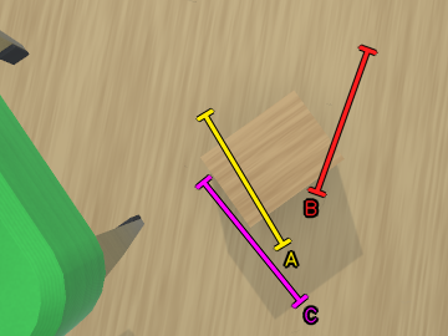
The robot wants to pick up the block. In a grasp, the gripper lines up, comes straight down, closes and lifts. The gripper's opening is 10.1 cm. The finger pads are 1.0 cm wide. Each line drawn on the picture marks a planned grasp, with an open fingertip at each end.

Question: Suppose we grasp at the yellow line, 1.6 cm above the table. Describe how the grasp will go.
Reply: It's held firmly, and lifts cleanly.
